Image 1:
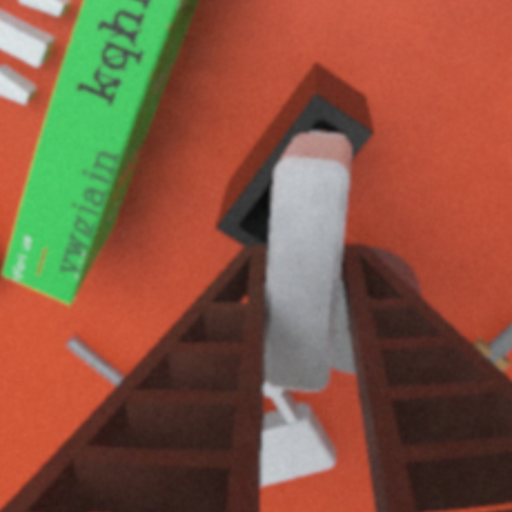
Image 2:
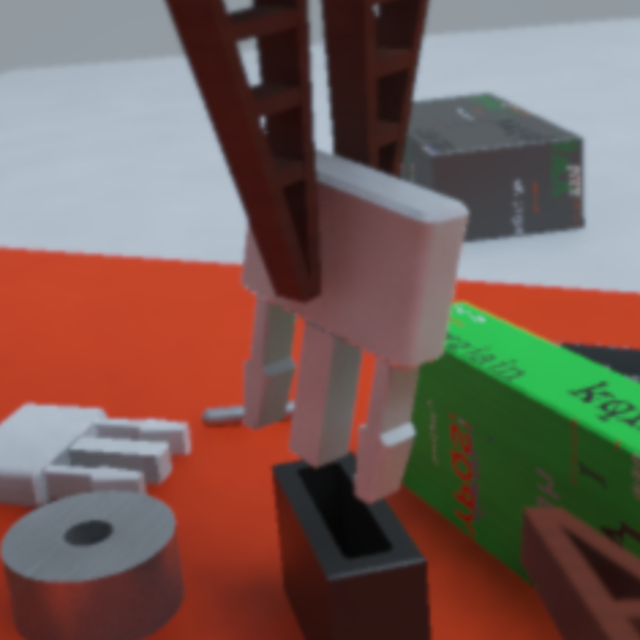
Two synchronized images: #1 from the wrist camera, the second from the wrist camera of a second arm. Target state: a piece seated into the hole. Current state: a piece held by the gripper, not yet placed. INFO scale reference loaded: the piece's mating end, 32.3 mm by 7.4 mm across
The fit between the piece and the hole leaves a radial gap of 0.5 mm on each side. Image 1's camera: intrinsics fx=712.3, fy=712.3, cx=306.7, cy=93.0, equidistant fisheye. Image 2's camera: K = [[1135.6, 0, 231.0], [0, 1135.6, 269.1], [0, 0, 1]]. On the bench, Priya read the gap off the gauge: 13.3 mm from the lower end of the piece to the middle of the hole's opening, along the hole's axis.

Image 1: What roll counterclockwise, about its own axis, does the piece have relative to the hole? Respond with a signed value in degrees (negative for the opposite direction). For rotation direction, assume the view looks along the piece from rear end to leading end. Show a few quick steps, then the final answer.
Across its leading end, its midline runs from (304, 200) to (340, 203)
Matched to the hole, that would run from (308, 191) to (336, 212)
So it's rolled about 31° counterclockwise
Answer: 31
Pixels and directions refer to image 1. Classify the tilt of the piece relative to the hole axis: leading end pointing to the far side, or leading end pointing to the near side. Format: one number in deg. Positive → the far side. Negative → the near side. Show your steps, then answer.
If it were straight, the piece would be seen about 26° from end-on
It's seen about 15° from end-on
Its rear end leans 26 - 15 = 11° to the near side, so its leading end points to the far side
Answer: 11
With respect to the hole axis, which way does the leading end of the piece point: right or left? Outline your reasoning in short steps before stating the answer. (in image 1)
Leading end at (322, 202)
30 mm back along its center line: (311, 246)
If it were straight, that would be at (323, 279)
The difference has a component of 13.4 px left
At about 5.98 px/mm, that's 13.4 / 5.98 = 2.2 mm
Its rear end leans asin(2.2 / 30) = 4° that way, so its leading end points right
Answer: Right
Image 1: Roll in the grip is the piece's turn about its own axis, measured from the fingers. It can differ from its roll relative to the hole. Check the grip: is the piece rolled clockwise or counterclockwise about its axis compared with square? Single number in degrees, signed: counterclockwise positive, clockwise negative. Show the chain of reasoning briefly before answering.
Across its leading end, its midline runs from (304, 200) to (340, 203)
Square in the fingers, that would run from (304, 202) to (340, 202)
So it's rolled about 5° clockwise
Answer: -5
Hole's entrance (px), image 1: (291, 183)
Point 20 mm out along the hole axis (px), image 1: (288, 224)
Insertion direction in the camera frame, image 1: [0.01, -0.30, 0.96]
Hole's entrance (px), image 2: (341, 506)
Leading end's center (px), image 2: (317, 454)
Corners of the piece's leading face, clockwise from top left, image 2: (241, 422), (272, 410), (400, 488), (368, 504)
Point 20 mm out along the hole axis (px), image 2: (332, 399)
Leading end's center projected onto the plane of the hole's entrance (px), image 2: (324, 526)
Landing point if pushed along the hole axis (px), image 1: (322, 176)
